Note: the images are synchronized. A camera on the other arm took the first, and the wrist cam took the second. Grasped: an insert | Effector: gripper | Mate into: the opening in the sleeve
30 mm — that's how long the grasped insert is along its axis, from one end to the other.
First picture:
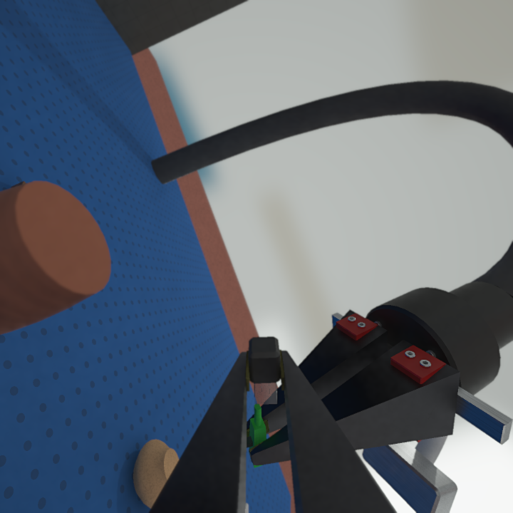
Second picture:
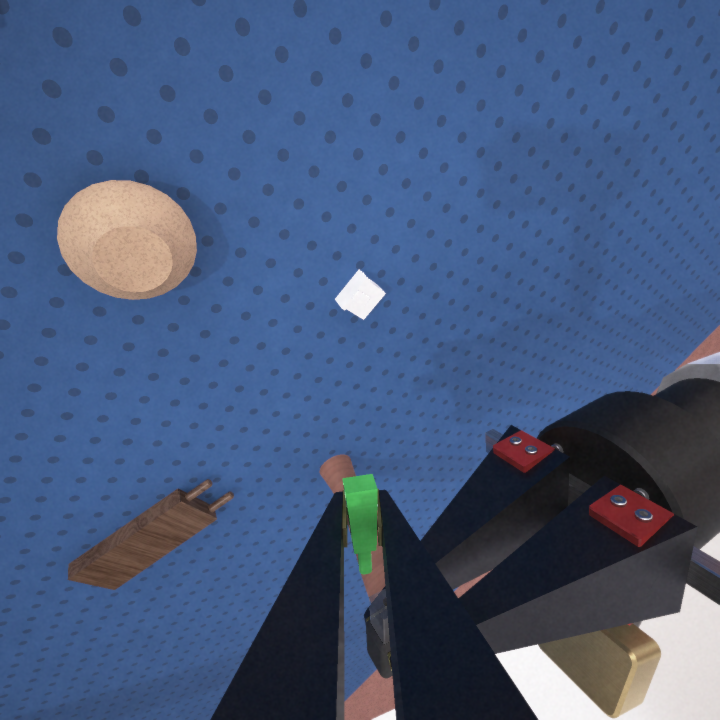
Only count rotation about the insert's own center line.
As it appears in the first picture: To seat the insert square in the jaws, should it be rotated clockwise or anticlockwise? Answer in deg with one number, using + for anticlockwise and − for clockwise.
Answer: +8.3
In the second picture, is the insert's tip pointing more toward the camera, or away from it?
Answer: away
